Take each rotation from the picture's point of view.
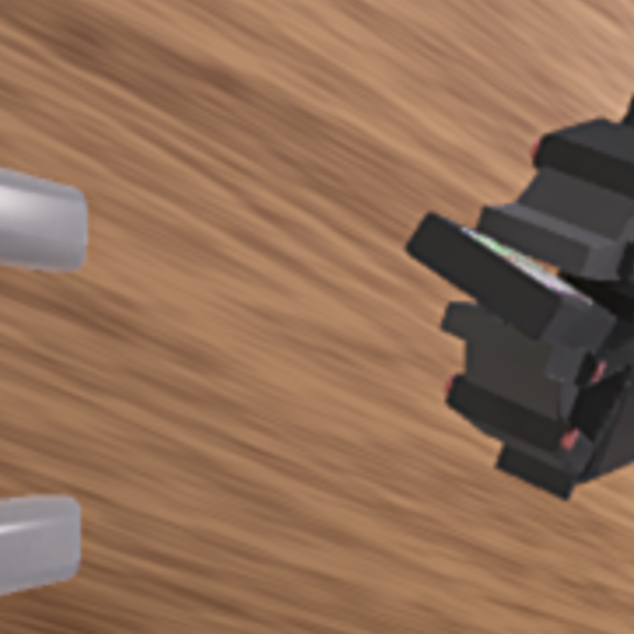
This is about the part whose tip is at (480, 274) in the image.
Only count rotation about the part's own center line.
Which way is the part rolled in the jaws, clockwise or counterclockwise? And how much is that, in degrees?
Clockwise, 12°
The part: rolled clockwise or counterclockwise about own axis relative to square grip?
Clockwise
